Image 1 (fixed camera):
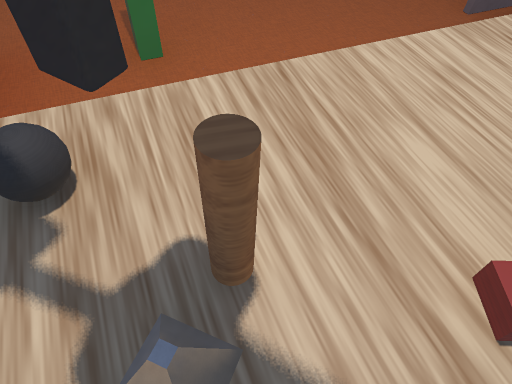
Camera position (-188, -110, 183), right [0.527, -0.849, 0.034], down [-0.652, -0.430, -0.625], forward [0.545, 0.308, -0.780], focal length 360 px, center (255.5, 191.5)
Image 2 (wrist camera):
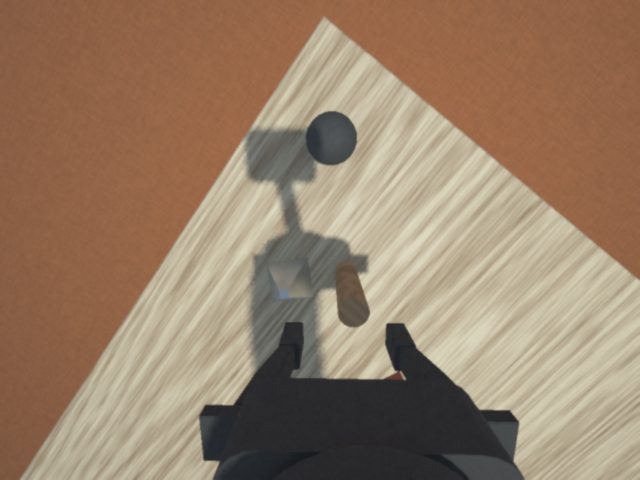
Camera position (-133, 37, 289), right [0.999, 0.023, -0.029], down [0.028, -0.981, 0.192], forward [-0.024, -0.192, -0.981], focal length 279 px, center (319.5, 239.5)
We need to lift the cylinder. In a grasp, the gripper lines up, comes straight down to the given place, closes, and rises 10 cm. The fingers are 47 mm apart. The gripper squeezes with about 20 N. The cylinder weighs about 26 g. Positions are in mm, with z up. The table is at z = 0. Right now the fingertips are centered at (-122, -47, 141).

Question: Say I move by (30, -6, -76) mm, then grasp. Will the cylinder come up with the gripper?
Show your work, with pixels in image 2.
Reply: Open fingertips: (347, 294) and (402, 295)
Their height above the table: 65 mm
Way in: a finger hits the cylinder at (349, 319).
Answer: No.
